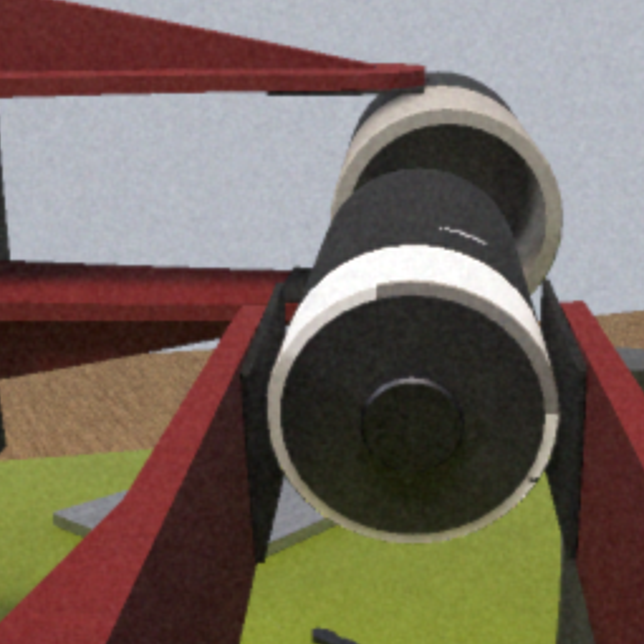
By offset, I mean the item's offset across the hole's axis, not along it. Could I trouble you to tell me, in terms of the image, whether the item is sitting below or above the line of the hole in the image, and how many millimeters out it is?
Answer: Below, 3.6 mm
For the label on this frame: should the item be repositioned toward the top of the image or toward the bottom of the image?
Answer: Top
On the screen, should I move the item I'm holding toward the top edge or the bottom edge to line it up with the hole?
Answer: top
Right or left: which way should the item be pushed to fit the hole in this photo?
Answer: It should be pushed to the right.
